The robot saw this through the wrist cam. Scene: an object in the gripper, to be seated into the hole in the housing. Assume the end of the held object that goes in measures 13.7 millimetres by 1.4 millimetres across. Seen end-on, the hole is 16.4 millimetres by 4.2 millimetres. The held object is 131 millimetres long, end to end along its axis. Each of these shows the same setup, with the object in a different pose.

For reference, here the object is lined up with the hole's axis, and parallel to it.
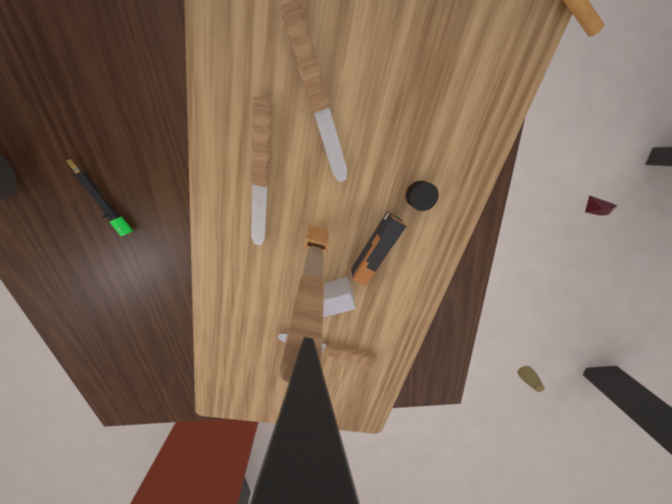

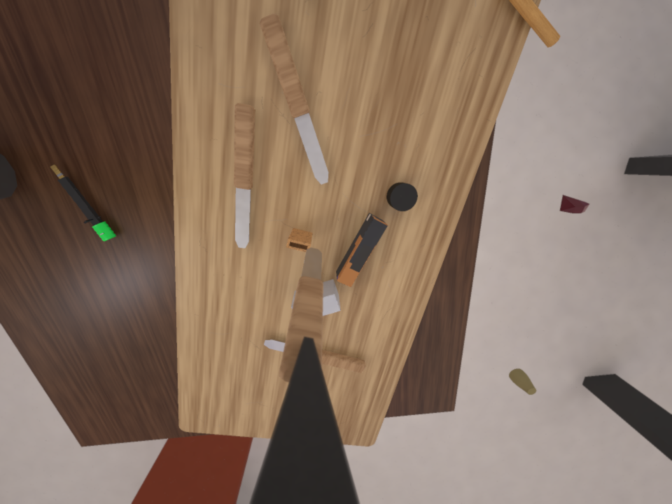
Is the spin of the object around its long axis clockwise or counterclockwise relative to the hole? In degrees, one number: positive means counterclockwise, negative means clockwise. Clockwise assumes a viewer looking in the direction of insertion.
0
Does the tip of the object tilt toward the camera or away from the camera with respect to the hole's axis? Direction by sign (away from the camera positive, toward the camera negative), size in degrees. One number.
-3
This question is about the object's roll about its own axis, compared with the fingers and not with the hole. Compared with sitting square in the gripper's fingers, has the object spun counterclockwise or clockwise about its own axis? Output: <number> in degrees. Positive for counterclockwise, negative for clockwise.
0
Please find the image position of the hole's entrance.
[298, 245]

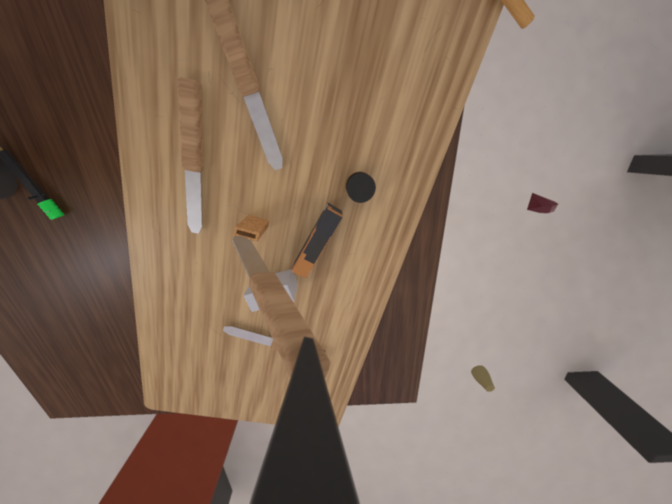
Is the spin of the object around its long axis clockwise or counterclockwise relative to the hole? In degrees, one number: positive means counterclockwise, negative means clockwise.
0
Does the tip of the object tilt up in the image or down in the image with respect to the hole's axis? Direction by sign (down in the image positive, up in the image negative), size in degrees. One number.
-8
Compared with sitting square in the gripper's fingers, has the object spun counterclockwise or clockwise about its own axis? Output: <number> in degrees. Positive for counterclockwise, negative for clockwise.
-2
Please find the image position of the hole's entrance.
[246, 234]

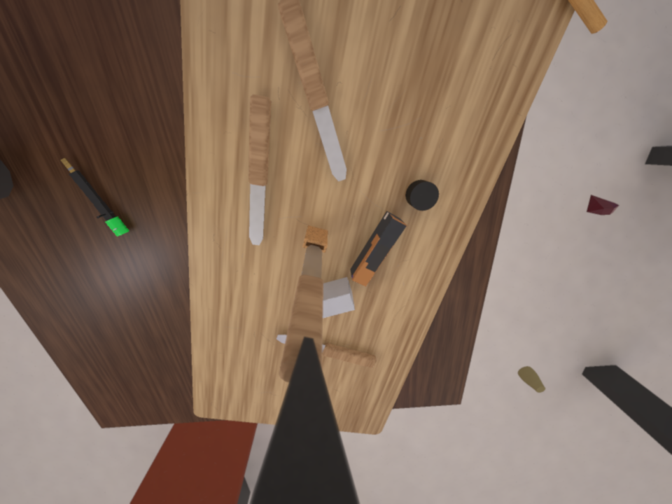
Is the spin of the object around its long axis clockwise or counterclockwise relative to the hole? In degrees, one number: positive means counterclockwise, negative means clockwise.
0
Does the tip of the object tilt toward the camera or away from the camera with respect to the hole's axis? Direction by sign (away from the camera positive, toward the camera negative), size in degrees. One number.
0
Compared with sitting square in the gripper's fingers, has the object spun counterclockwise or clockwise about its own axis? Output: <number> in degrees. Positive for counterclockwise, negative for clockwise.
0
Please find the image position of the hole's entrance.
[315, 246]

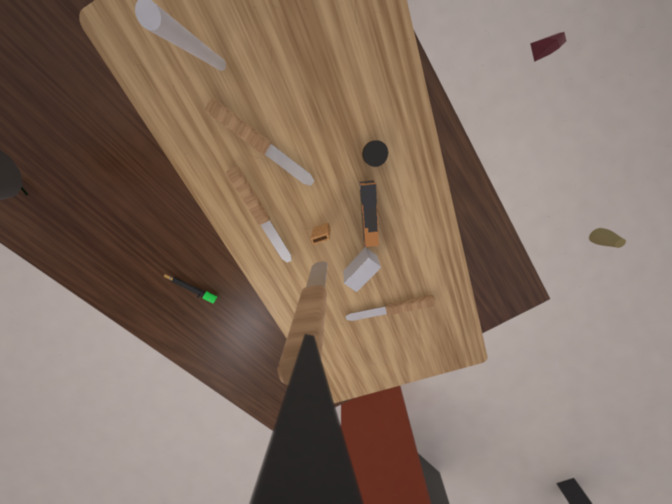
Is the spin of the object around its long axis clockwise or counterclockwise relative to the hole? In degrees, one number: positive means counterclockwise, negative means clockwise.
-9
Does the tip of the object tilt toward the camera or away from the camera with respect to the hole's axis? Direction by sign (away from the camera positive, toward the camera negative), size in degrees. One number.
7
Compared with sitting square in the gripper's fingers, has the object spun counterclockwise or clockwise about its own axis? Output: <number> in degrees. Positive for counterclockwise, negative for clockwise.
26
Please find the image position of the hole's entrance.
[320, 239]

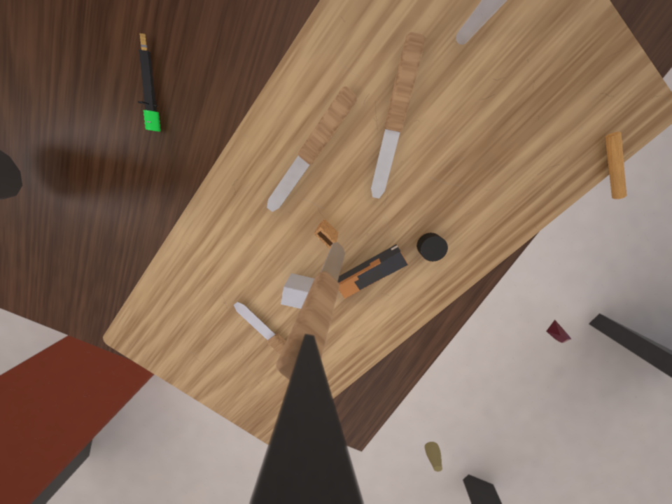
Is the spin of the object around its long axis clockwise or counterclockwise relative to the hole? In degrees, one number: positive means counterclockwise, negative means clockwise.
0
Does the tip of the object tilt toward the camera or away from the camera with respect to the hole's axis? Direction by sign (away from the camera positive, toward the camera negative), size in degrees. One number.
-7
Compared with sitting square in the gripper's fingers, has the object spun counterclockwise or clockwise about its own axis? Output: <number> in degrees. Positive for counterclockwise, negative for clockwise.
-29
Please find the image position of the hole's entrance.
[325, 238]

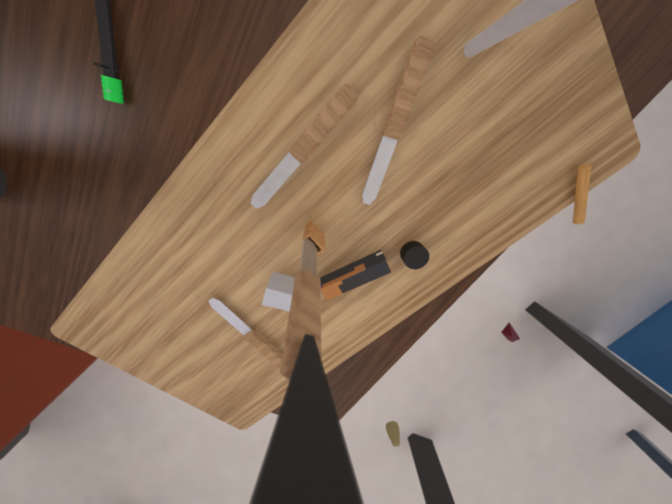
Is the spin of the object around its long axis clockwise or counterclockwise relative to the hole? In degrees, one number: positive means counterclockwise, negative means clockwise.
7
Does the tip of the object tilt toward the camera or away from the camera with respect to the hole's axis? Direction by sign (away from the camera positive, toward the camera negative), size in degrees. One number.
-1
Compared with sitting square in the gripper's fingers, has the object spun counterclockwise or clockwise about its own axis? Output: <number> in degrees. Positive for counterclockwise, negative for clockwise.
-28
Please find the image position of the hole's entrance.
[313, 244]

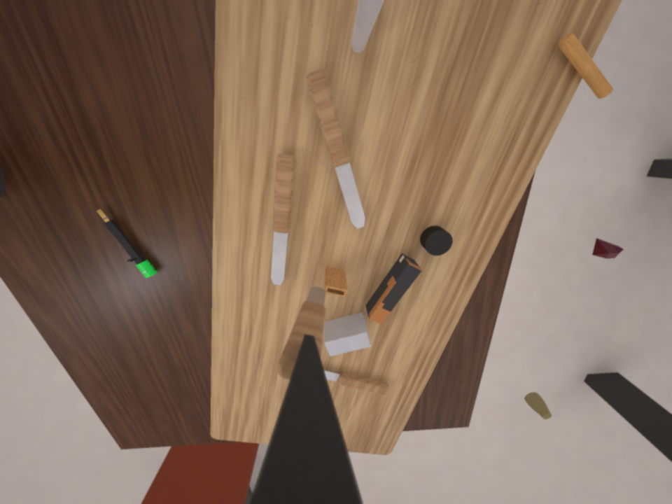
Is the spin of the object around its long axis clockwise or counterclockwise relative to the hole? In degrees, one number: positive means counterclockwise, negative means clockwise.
0
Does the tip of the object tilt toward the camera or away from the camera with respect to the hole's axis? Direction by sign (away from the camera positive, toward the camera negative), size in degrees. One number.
18
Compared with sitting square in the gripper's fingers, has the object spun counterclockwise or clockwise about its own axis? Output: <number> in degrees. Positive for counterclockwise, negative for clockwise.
1
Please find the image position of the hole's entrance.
[335, 291]
